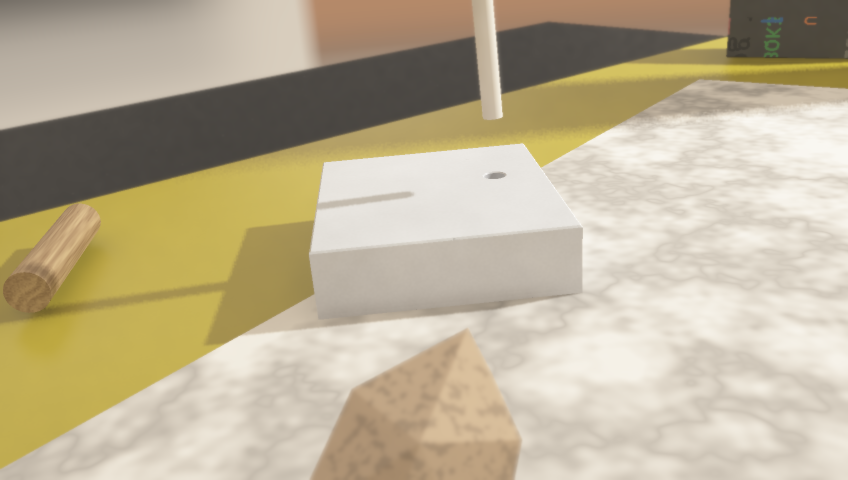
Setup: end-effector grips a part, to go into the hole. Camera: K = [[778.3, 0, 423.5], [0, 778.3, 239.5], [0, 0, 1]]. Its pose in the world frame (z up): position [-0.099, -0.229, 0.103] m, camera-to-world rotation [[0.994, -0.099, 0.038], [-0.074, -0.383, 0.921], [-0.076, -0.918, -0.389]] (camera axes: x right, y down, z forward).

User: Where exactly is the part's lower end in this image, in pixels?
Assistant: [492, 117]

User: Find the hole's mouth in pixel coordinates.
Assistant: [494, 175]

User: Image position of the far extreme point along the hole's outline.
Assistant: [494, 171]

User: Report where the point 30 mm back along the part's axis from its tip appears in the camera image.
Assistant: [483, 18]

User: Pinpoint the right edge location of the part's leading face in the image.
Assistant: [502, 116]

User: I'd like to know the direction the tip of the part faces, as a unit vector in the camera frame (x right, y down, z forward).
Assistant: [0.12, 0.91, 0.39]

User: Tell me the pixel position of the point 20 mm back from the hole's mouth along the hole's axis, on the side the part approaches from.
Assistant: [492, 115]

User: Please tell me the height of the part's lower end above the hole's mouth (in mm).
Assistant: 21.5 mm

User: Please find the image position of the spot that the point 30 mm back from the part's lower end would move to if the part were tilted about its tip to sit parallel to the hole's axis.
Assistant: [488, 17]

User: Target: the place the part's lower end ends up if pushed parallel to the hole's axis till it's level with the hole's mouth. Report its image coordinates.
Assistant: [495, 182]

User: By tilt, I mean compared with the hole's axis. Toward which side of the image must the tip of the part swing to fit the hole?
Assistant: Left

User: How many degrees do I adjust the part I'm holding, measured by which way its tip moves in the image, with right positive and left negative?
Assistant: -2.6°

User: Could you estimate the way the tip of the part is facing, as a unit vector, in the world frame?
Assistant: [0.05, 0.00, -1.00]

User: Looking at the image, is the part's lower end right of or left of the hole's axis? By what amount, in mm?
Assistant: Right, 0.2 mm

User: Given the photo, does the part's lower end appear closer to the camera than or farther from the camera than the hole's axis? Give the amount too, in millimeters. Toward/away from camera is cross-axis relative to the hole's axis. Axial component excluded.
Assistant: Closer, 7.3 mm

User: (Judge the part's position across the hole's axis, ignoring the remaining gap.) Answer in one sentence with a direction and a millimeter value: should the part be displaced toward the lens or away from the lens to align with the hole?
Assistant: It should be displaced 7.3 mm away from the lens.

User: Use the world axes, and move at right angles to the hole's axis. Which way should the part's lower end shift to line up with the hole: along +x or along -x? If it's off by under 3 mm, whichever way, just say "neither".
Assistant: neither

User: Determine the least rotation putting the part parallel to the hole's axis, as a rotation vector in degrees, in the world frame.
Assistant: [0, 3, 0]

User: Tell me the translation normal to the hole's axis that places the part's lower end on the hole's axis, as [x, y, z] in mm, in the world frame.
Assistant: [0.9, 7.3, 0.0]

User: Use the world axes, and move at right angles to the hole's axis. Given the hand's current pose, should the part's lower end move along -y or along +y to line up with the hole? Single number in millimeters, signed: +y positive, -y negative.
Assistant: 7.3
